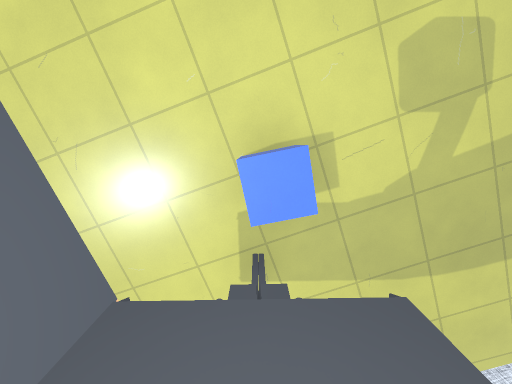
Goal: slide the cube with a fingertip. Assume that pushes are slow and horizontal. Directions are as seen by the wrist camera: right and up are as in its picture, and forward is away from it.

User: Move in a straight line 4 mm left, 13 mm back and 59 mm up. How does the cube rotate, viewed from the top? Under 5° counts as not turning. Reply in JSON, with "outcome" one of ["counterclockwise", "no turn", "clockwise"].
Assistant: {"outcome": "clockwise"}

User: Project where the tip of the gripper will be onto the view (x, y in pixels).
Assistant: [252, 184]

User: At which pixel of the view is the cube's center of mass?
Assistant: [275, 181]

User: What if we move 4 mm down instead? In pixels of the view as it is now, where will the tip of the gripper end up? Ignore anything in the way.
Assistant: [258, 270]

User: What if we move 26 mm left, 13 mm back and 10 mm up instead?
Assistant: [220, 255]

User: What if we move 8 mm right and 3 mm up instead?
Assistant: [269, 259]

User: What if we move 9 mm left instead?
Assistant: [246, 264]
